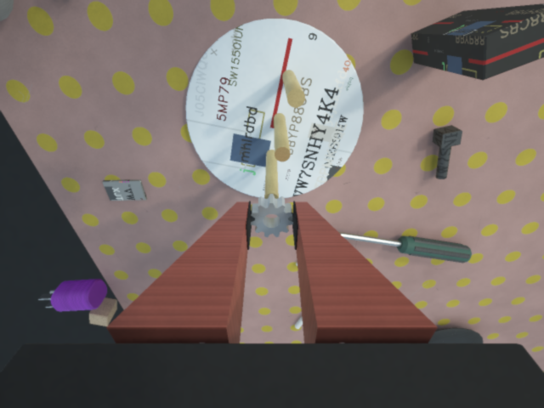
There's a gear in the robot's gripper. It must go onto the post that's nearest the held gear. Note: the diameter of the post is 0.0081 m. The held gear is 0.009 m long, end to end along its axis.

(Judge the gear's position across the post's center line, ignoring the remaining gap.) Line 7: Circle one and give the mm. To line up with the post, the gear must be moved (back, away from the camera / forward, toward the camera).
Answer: Forward, toward the camera, 3 mm
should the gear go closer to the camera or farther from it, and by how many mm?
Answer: closer to the camera, 3 mm
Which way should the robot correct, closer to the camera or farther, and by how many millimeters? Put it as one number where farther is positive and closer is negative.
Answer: -3 mm
